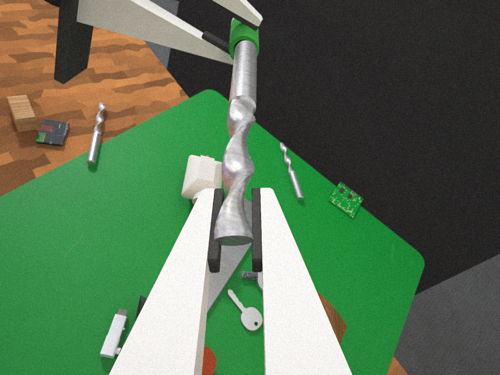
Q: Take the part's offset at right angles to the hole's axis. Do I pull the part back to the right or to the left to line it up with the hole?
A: left
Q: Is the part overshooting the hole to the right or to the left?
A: right
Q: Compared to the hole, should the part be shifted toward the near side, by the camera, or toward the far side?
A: Toward the far side, 4.6 mm.
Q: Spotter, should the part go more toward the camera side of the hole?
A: No
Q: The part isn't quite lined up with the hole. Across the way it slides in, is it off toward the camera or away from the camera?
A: toward
